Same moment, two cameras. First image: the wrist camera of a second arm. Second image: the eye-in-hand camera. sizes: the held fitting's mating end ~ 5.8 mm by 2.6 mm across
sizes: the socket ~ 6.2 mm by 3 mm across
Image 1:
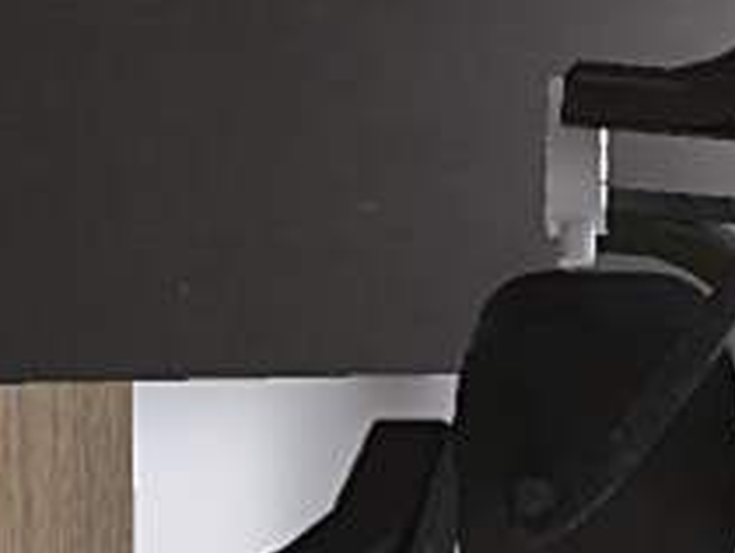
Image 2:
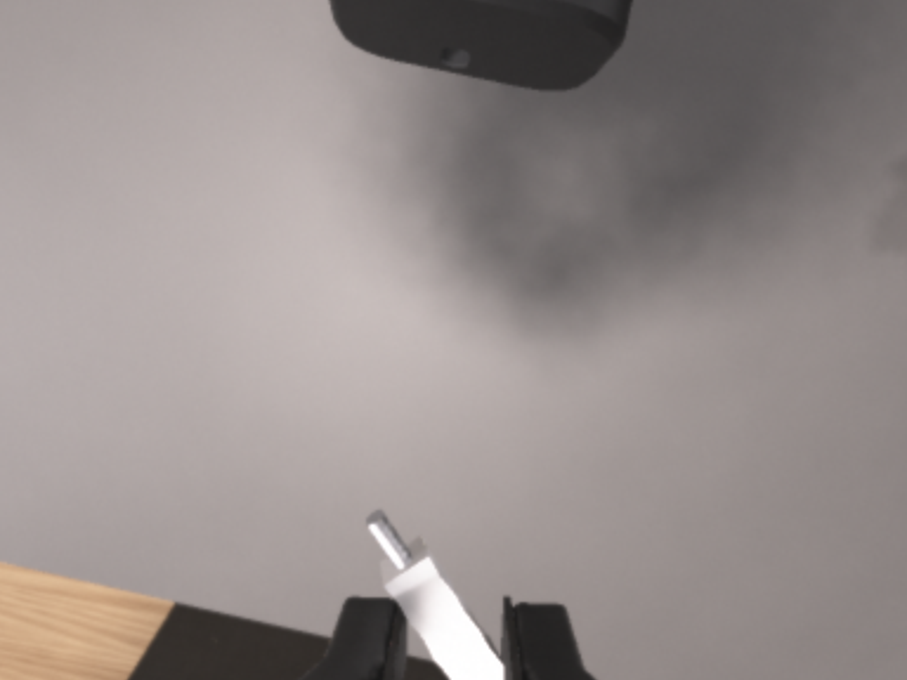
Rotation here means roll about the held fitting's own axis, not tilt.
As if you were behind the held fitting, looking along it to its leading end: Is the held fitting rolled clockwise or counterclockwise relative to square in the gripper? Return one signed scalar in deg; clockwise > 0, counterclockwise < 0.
11

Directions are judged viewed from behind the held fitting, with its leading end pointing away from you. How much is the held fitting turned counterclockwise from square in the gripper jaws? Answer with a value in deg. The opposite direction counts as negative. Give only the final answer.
-11

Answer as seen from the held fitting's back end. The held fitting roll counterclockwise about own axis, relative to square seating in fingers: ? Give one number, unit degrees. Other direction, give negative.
-11
